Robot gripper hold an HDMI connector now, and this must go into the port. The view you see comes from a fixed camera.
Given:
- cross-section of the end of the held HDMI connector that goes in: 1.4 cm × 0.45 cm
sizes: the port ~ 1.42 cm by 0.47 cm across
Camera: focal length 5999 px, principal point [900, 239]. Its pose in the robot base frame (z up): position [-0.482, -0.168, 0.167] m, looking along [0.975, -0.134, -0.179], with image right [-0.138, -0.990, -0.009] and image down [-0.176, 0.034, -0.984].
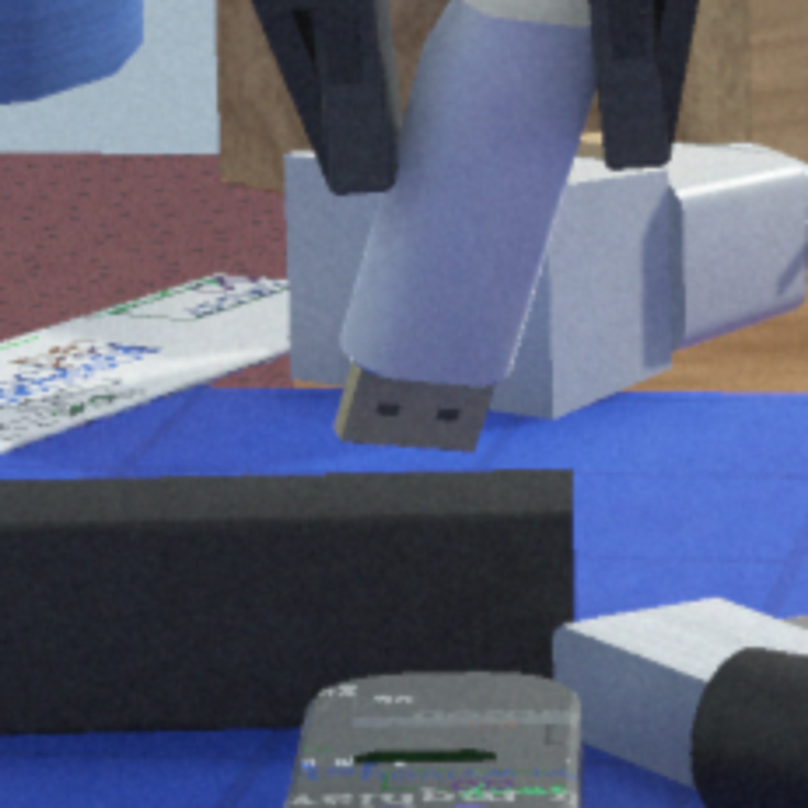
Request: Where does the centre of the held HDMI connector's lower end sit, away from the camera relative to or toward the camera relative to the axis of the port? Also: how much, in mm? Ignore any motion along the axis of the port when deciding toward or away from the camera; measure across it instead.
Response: Away, 4.0 mm
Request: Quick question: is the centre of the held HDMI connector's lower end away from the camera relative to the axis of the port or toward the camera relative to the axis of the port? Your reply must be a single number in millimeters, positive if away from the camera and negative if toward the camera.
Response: 4.0
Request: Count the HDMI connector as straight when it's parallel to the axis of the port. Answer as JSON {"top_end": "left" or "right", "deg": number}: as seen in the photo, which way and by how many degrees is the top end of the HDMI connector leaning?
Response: {"top_end": "right", "deg": 15}
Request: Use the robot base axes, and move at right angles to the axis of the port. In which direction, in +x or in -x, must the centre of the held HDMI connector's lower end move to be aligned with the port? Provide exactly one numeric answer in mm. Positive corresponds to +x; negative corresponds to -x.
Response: -4.0
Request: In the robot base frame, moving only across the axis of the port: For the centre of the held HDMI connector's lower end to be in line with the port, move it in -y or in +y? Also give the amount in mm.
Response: -y, 1.3 mm
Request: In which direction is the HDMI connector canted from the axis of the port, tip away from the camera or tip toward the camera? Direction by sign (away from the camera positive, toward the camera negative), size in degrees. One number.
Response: 19
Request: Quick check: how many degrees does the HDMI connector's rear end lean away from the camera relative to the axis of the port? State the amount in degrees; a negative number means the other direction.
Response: -19
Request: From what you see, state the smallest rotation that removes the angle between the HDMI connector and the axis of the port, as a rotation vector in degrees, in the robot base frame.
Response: [-15, 19, 0]
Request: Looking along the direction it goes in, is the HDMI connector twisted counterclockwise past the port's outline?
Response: Yes.
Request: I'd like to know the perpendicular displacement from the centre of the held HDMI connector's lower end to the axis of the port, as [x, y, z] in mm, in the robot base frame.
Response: [-4.0, -1.3, 0.0]
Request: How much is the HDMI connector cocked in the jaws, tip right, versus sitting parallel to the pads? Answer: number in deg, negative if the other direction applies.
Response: -20
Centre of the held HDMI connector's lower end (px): [401, 436]
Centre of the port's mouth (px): [424, 756]
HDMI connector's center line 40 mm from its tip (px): [505, 84]
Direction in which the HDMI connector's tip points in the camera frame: [-0.28, 0.85, 0.45]
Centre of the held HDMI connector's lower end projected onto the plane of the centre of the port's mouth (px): [409, 746]
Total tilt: 24°
